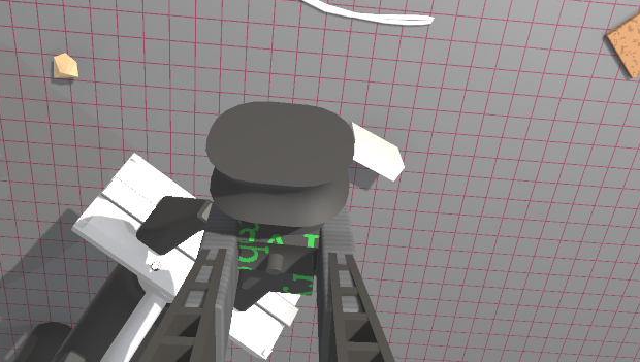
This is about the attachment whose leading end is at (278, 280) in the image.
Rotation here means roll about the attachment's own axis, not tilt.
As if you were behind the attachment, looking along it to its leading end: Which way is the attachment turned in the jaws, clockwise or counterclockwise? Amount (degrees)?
Clockwise, 5°

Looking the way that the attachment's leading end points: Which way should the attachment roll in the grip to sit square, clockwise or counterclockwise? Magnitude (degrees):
Counterclockwise, 5°

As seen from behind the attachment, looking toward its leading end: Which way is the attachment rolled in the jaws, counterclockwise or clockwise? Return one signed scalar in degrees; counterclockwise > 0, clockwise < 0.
-5
